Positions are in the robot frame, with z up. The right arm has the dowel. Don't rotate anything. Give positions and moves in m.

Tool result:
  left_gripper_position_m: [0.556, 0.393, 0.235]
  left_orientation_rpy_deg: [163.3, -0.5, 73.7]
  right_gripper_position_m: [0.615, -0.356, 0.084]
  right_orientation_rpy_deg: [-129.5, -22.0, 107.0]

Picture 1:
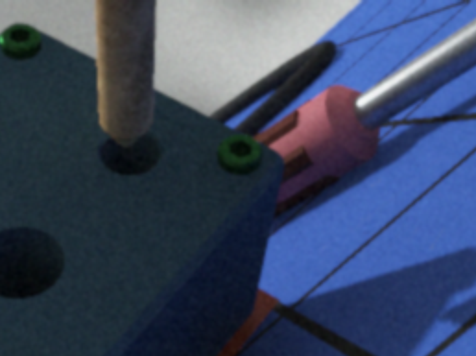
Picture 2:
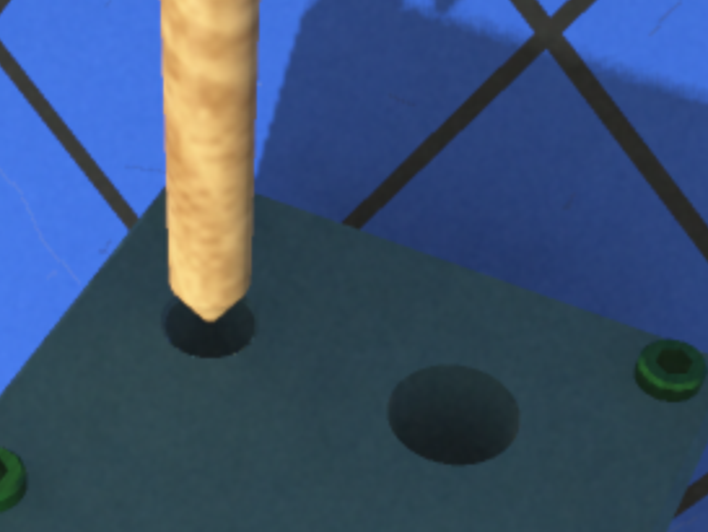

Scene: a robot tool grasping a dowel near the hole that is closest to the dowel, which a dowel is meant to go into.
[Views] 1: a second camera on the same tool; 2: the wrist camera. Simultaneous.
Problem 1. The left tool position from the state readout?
[0.556, 0.393, 0.235]
